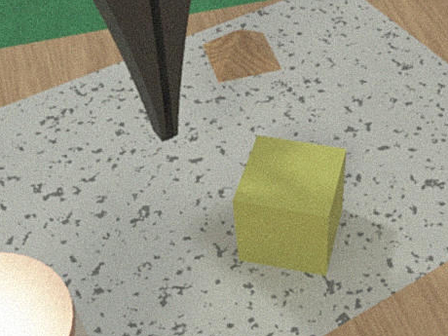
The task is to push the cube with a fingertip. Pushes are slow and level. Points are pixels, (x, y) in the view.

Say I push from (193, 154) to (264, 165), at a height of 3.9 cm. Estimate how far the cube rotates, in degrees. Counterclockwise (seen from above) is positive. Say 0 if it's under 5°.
-13
